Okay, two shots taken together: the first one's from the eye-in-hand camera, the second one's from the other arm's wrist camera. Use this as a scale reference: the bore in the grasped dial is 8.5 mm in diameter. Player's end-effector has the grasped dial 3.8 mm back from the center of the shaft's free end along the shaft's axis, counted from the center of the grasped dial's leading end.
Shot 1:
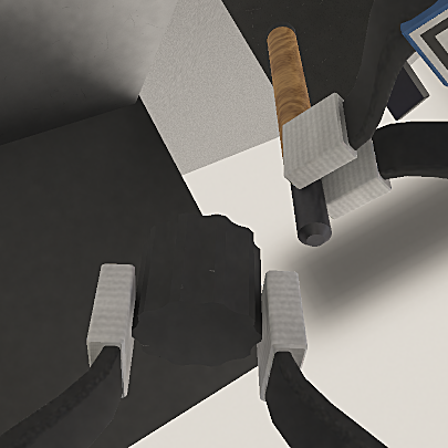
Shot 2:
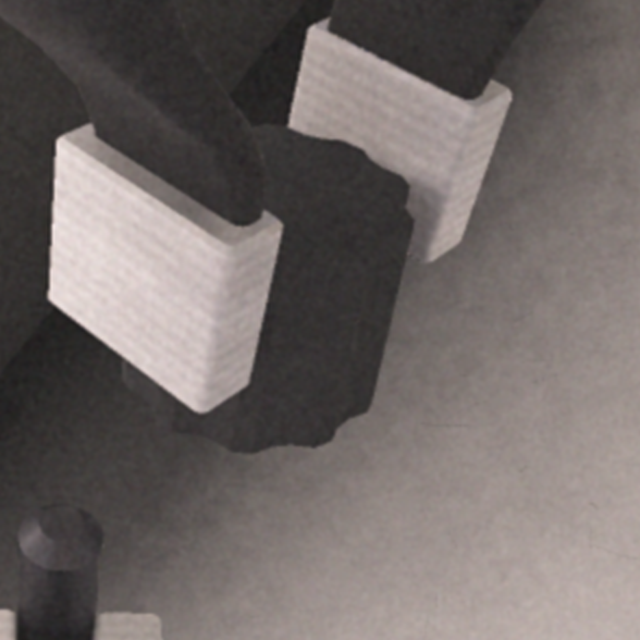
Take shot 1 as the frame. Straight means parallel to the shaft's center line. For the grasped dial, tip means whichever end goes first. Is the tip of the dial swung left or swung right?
It's swung right.
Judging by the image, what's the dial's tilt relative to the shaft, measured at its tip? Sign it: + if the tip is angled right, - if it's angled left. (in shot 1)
2°
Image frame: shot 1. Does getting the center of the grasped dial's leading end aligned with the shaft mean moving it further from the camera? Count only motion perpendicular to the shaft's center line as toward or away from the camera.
yes
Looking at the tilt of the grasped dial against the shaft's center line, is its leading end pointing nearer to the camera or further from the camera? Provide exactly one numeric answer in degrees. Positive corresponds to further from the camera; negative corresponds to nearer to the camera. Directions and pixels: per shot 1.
-4
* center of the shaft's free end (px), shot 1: [315, 240]
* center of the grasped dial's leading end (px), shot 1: [202, 249]
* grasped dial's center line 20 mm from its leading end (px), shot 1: [196, 329]
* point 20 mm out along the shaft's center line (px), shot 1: [327, 312]
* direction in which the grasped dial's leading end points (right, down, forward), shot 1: [0.02, -0.69, 0.72]
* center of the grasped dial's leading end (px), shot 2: [247, 368]
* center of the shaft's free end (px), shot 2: [61, 523]
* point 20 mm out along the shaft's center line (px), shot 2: [71, 370]
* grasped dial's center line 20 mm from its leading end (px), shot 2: [270, 202]
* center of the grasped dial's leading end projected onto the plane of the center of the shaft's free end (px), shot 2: [242, 394]
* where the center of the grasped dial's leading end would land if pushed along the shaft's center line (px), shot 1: [202, 237]
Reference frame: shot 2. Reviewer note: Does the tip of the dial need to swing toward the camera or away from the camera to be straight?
The tip needs to swing 4° away from the camera.
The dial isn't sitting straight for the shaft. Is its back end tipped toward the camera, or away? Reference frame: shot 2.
Away
